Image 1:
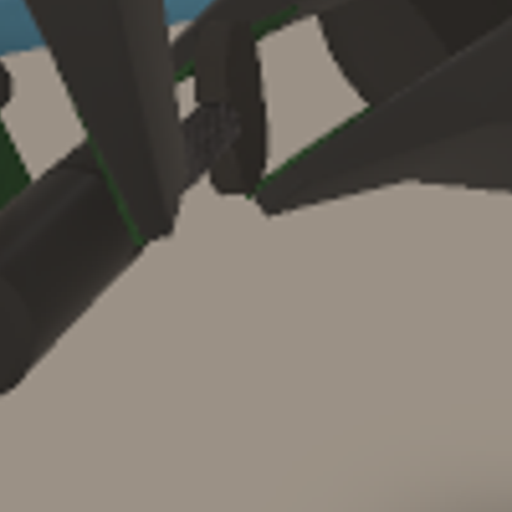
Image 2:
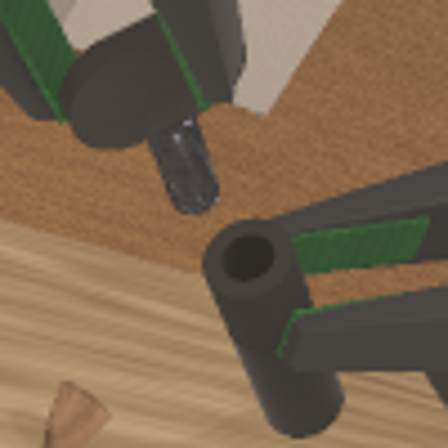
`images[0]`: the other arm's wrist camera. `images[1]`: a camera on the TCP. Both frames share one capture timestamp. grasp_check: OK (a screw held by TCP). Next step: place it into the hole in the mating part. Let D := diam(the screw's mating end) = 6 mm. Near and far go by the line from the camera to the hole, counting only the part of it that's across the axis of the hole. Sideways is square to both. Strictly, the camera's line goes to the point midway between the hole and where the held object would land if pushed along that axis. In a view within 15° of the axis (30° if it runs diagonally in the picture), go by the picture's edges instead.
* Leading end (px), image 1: [173, 167]
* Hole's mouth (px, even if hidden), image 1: [121, 187]
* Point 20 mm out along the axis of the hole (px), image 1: [186, 128]
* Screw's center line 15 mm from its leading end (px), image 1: [214, 125]
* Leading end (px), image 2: [196, 196]
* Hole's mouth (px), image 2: [247, 257]
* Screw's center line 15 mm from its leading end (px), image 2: [167, 116]
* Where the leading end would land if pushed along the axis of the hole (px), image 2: [227, 274]
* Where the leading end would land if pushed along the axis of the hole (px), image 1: [118, 219]
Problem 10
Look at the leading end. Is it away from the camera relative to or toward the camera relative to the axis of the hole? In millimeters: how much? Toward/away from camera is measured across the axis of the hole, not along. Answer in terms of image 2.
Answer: 1.1 mm toward
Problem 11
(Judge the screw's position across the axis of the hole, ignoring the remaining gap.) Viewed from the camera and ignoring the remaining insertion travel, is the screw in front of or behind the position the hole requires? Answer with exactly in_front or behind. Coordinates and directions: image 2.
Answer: in_front
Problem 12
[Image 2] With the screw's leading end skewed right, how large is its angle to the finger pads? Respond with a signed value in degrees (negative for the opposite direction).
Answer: -6
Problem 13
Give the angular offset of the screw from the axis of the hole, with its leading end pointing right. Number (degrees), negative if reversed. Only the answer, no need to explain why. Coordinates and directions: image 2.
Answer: -1
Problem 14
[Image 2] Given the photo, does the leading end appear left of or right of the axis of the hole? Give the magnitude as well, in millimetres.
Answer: 3.1 mm left
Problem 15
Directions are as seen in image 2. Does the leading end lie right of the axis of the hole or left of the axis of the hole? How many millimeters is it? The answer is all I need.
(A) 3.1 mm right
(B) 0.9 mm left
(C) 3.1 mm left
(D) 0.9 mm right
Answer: C
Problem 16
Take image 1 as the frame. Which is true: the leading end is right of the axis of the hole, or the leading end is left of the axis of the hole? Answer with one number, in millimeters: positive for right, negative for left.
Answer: -0.7
